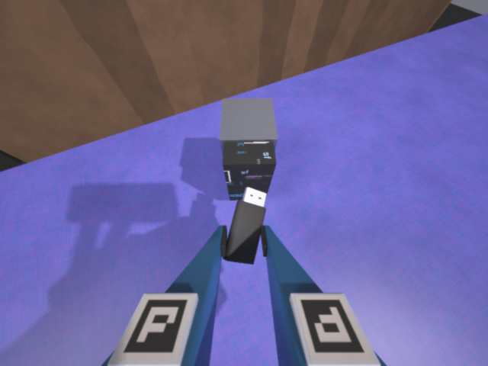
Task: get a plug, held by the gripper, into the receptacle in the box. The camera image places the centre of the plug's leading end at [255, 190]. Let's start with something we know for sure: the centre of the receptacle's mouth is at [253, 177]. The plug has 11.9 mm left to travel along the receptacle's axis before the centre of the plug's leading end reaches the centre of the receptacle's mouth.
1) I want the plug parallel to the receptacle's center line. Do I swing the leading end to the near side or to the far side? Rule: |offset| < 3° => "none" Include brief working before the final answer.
If it were straight, the plug would be seen about 65° from end-on
It's seen about 80° from end-on
Its rear end leans 80 - 65 = 15° to the far side, so its leading end points to the near side
Answer: far side
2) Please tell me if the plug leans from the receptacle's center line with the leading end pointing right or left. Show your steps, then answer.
Leading end at [255, 190]
30 mm back along its center line: [243, 238]
If it were straight, that would be at [258, 239]
The difference has a component of 14.8 px left
At about 1.73 px/mm, that's 14.8 / 1.73 = 8.6 mm
Its rear end leans asin(8.6 / 30) = 17° that way, so its leading end points right
Answer: right
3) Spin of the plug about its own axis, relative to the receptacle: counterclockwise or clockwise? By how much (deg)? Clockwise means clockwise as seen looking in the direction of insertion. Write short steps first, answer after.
Across its leading end, its midline runs from [246, 187] to [264, 193]
Matched to the receptacle, that would run from [244, 187] to [266, 193]
So it's rolled about 29° clockwise
Answer: 29° clockwise
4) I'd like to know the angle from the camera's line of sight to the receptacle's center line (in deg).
61
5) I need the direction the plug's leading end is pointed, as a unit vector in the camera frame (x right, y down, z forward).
[0.25, -0.95, 0.19]
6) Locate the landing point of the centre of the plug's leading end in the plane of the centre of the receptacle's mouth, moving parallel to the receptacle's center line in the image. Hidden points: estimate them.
[254, 174]
